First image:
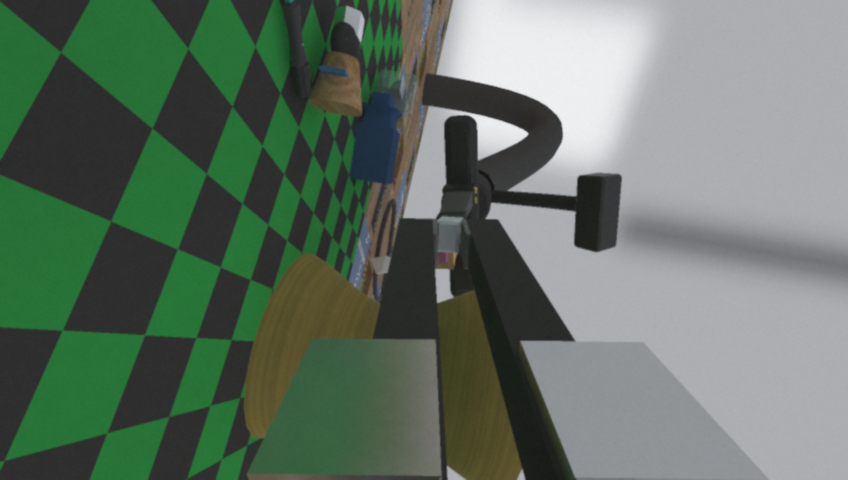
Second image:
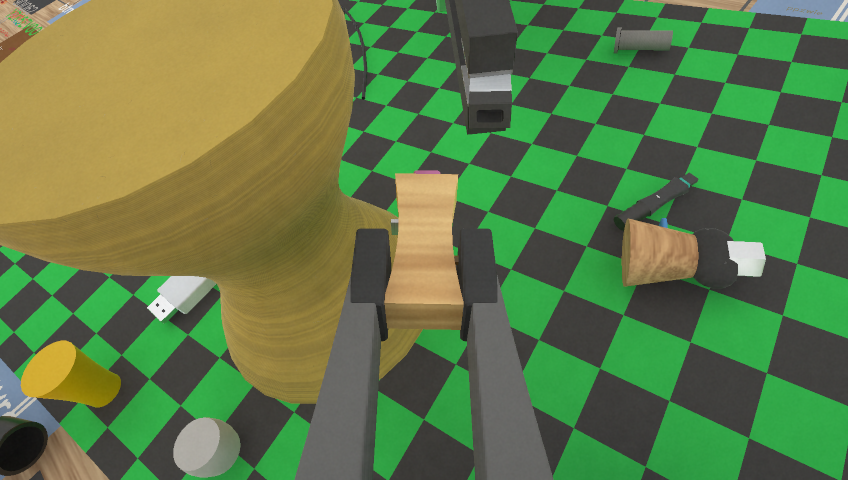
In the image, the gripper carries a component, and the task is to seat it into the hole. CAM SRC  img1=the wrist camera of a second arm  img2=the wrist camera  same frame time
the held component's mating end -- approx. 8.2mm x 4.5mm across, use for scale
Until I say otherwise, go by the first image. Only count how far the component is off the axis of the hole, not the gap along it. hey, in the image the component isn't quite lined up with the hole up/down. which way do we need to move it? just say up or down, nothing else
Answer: up
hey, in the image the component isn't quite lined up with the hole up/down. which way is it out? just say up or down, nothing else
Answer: down
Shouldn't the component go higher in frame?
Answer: Yes
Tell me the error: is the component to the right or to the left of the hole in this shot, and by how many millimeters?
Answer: To the left, 8 millimeters
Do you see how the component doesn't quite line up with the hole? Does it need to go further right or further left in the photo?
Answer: It needs to go further right.
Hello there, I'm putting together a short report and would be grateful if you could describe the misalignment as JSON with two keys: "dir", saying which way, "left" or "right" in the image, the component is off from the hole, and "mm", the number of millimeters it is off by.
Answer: {"dir": "left", "mm": 8}
